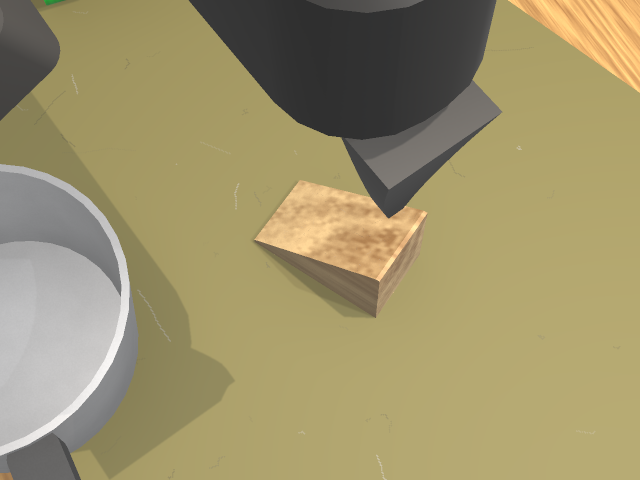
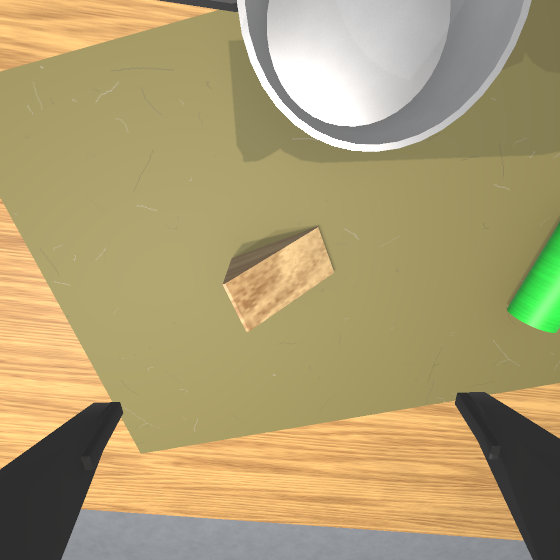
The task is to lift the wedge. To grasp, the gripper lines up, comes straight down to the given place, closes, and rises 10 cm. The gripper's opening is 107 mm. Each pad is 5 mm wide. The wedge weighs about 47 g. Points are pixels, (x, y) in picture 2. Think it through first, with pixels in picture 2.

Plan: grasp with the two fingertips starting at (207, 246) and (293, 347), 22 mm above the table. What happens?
Way in: clear.
The fingers overlap it by 27 mm from their tips.
Width at the pads: 40 mm
Once gripped, the pads press on it about 5° from head-on.
Weight: about 47 g
Center of mass: (270, 277), 23 mm horizontally from the middle of where it's gripped
The pads can hold that.
Answer: It's held firmly, and lifts cleanly.
